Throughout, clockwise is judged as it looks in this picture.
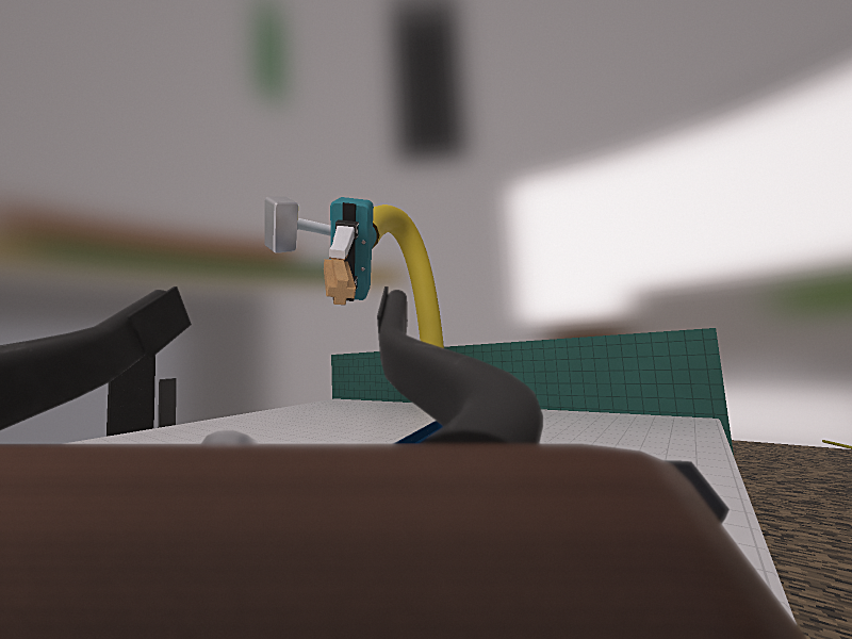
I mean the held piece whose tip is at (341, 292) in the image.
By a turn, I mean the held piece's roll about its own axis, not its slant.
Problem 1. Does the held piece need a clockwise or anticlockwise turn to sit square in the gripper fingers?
Anticlockwise
